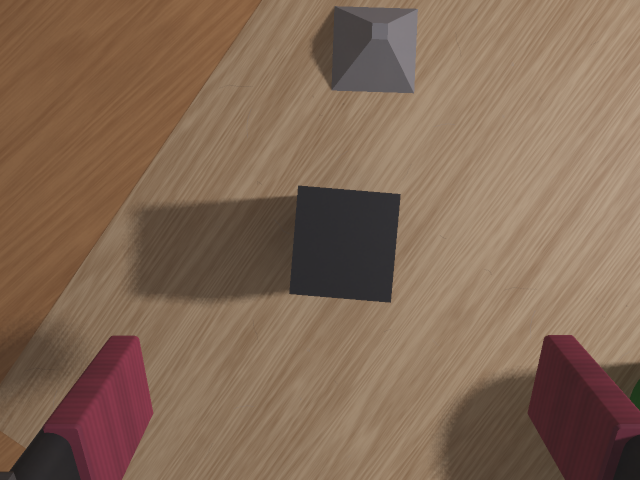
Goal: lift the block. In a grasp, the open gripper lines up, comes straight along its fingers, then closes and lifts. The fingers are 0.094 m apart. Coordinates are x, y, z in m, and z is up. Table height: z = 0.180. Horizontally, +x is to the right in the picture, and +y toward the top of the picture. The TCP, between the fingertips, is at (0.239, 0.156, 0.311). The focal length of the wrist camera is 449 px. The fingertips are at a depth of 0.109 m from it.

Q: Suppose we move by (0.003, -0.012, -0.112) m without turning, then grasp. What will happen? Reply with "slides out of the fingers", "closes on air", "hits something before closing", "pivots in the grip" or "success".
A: closes on air

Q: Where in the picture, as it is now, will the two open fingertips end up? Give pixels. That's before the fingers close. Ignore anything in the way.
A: (241, 322) and (432, 321)

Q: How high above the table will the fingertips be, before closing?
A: 0.019 m
